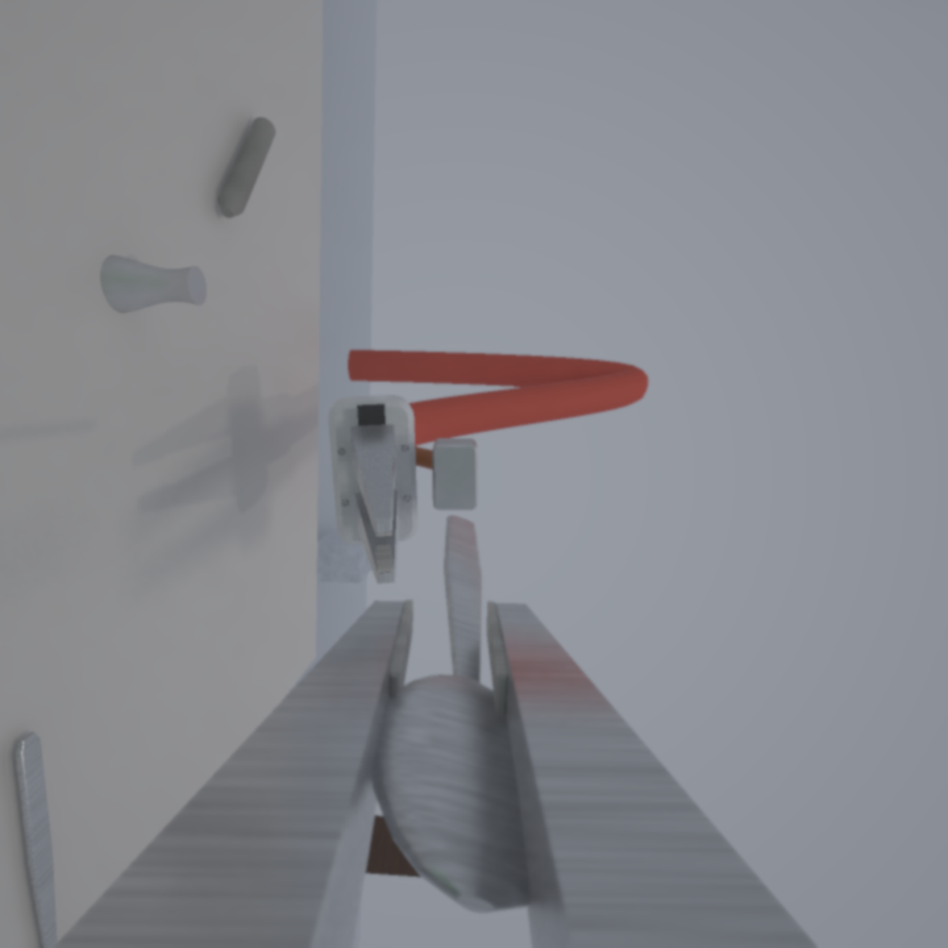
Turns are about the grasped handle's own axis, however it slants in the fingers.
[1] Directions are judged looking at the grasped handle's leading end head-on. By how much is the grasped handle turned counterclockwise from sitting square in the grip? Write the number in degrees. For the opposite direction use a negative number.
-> 18.7
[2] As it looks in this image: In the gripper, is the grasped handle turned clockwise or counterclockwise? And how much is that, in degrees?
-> 18.7° clockwise
